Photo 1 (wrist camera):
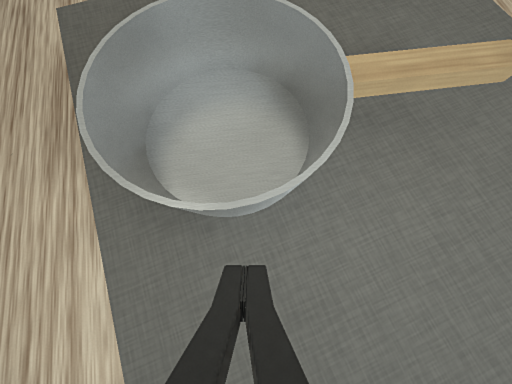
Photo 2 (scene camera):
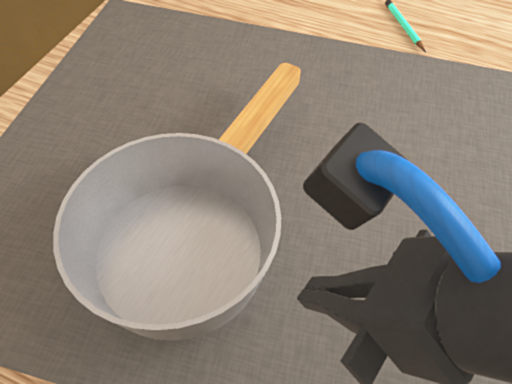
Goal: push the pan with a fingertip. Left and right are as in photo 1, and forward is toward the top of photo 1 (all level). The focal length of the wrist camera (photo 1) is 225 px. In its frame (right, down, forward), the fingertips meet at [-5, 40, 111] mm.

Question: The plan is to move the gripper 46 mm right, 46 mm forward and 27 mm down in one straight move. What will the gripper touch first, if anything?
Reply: Nothing
